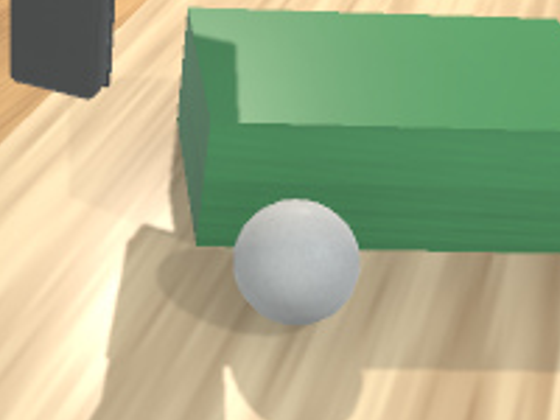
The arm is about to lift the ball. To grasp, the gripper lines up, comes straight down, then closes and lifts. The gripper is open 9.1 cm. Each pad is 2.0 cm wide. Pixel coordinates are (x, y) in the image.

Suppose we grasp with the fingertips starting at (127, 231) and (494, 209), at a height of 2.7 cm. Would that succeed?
No.
